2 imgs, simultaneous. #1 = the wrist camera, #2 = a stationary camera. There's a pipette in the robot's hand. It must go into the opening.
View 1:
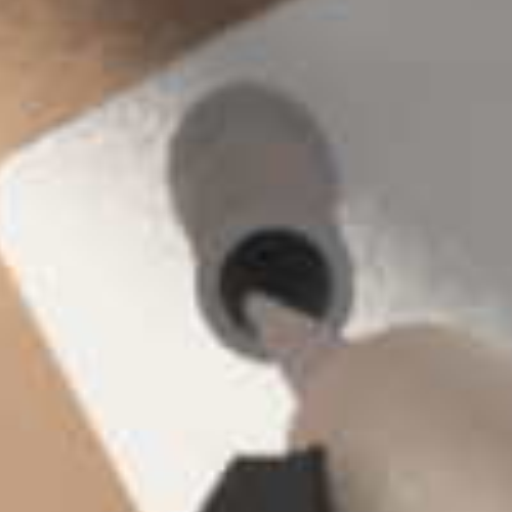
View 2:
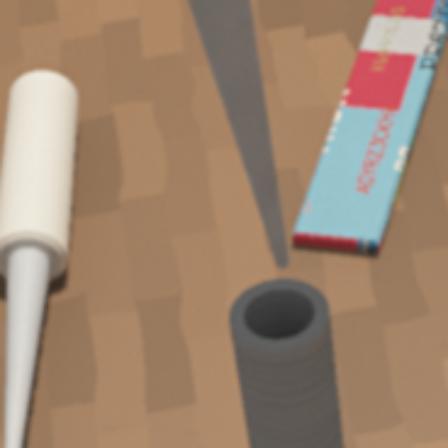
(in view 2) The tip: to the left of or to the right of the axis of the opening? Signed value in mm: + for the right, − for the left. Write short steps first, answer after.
Tip at [283, 263], opening at [279, 313]
Gap along the axis ≈ 6.6 mm
Pushed straight in, it lands at [288, 305]
Its miss has a component of 10.4 px to the right
Scale that way ≈ 9.04 px/mm
Offset = 10.4 / 9.04 = 1.2 mm
Final answer: 1.2
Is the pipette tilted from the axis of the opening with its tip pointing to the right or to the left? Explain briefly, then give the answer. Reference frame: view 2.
Tip at [283, 263]
30 mm back along its center line: [234, 62]
If it were straight, that would be at [254, 41]
The difference has a component of 22.3 px to the left
At about 10.39 px/mm, that's 22.3 / 10.39 = 2.1 mm
Its rear end leans asin(2.1 / 30) = 4° that way, so its tip points to the right
Final answer: right
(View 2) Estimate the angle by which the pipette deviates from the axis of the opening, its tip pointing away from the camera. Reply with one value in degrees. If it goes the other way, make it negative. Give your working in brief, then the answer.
Tip at [283, 263]
30 mm back along its center line: [234, 62]
If it were straight, that would be at [254, 41]
The difference has a component of 17.1 px nearer to the camera
At about 6.3 px/mm, that's 17.1 / 6.3 = 2.7 mm
Its rear end leans asin(2.7 / 30) = 5° that way, so its tip points further from the camera
Final answer: 5
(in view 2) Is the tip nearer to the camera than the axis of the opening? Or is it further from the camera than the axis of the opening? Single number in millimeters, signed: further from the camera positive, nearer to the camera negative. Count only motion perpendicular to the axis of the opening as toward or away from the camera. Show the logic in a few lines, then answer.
Tip at [283, 263], opening at [279, 313]
Gap along the axis ≈ 6.6 mm
Pushed straight in, it lands at [288, 305]
Its miss has a component of 7.0 px further from the camera
Scale that way ≈ 6.36 px/mm
Offset = 7.0 / 6.36 = 1.1 mm
Final answer: 1.1
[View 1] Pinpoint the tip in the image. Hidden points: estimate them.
[255, 304]
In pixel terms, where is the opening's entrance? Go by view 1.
[275, 284]
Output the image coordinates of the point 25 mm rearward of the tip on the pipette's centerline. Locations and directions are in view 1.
[316, 363]
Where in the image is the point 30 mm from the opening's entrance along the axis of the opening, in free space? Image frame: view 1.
[295, 368]
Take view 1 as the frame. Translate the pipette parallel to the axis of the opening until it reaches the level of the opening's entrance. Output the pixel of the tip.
[252, 288]
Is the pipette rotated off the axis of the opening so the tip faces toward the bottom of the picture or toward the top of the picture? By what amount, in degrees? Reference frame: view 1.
2° down
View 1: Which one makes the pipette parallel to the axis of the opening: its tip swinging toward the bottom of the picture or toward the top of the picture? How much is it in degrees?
2° up
